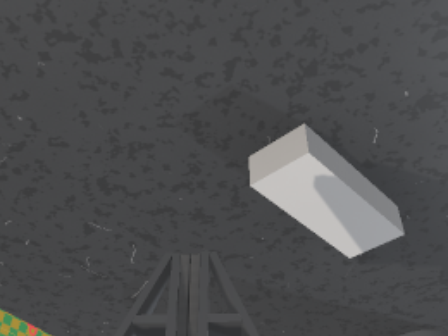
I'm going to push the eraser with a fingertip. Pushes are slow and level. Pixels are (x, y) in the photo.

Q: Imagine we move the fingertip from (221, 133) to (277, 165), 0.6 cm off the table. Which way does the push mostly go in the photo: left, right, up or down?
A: right

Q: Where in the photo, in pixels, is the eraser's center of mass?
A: (329, 196)

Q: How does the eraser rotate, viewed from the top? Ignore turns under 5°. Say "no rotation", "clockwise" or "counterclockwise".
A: no rotation
